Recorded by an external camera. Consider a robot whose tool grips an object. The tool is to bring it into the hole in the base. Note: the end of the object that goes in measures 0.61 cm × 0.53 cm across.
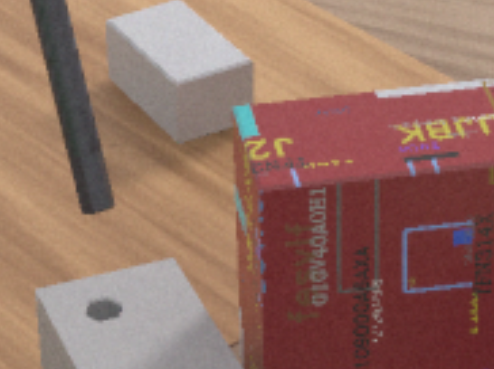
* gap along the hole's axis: 19.3 mm
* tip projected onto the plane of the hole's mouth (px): (105, 302)
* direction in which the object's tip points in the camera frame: [0.24, 0.97, 0.04]
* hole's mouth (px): (103, 308)
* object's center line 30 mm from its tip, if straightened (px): (88, 59)
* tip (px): (99, 211)
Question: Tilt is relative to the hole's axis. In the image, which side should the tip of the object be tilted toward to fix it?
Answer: Left
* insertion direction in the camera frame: [0.06, 0.87, 0.49]
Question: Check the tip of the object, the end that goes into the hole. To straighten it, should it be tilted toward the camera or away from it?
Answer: Away from it
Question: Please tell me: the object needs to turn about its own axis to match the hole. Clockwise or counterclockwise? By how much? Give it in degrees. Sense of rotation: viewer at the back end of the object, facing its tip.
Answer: Can't tell exactly from this view: probably between 12° clockwise and 20° counterclockwise. I'd look again from closer, or from another side.
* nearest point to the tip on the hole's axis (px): (96, 216)
